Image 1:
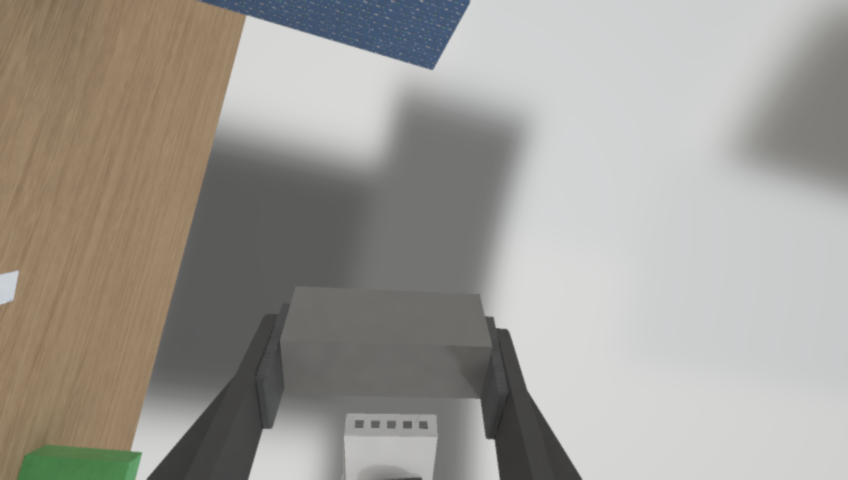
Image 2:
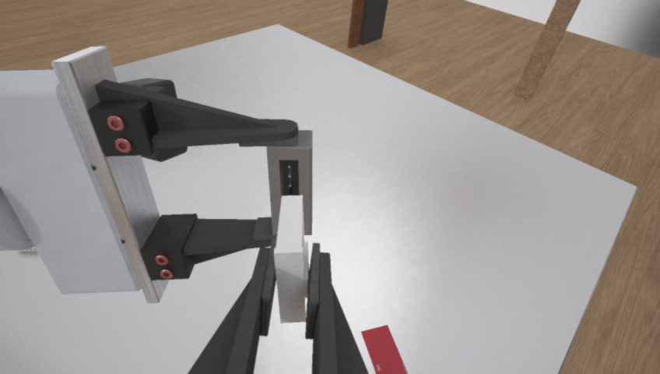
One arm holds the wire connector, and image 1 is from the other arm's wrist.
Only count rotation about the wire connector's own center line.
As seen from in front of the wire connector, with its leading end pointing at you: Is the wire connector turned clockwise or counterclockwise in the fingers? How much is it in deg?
Clockwise, 7°
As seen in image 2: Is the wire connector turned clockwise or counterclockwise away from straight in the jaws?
Counterclockwise
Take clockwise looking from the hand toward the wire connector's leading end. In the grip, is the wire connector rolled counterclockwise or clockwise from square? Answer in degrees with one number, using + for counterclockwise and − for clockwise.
7
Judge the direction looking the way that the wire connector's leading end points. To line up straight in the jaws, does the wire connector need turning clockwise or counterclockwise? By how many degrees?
Clockwise, 7°
